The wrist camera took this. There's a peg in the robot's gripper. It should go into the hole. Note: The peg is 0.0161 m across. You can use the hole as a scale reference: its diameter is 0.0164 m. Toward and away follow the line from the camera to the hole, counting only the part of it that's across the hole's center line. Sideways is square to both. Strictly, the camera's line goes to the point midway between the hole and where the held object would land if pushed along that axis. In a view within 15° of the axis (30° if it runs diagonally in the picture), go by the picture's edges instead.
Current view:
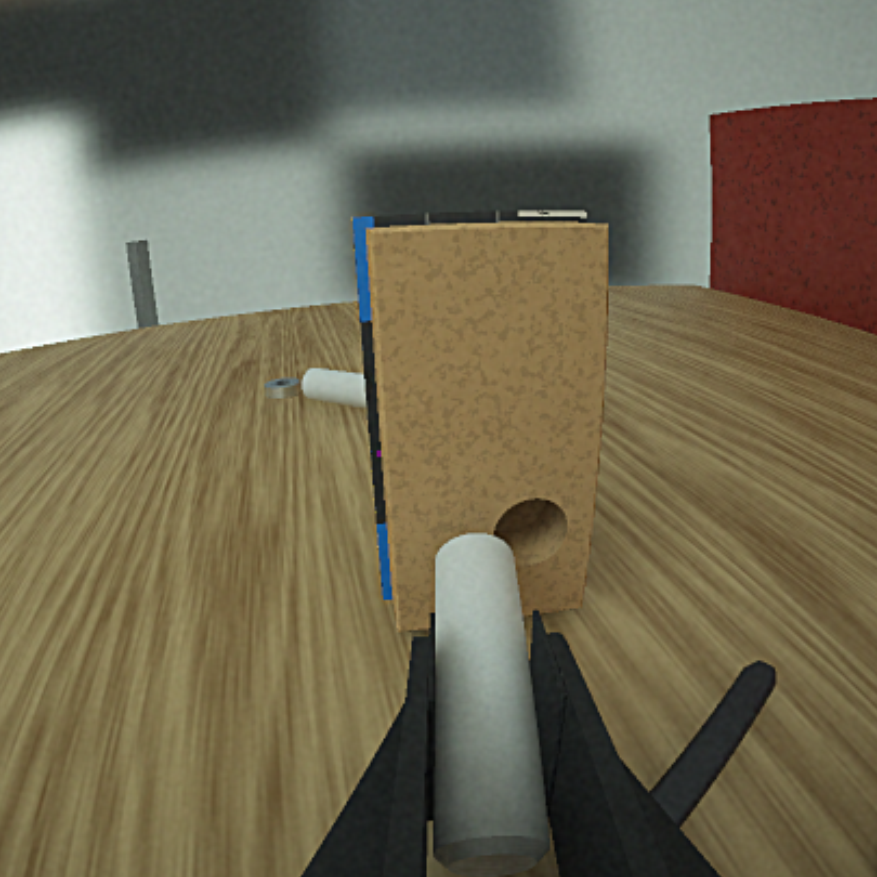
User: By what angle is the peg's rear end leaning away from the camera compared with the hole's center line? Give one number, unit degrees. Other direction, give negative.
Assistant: 6
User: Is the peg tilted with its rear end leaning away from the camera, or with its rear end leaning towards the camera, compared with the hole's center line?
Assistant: away
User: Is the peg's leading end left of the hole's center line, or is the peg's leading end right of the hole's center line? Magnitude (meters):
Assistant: left, 0.0127 m
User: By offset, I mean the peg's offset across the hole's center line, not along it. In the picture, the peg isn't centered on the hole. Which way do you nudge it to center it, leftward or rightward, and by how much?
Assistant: Rightward, 12.7 mm
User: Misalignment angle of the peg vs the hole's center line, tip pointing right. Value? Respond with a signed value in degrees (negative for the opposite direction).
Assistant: 11
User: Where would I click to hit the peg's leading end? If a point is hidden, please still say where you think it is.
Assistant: (473, 556)
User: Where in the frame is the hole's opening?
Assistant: (530, 533)
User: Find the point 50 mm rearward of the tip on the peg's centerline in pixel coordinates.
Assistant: (488, 782)
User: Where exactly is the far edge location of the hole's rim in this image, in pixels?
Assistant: (542, 561)
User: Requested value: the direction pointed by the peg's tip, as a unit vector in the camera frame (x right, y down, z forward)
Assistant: [0.05, -0.53, 0.85]
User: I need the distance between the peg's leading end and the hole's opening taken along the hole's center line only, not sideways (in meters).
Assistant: 0.0015 m
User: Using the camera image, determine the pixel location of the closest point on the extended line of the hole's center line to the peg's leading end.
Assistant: (532, 536)
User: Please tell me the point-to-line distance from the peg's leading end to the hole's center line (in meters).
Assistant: 0.0128 m
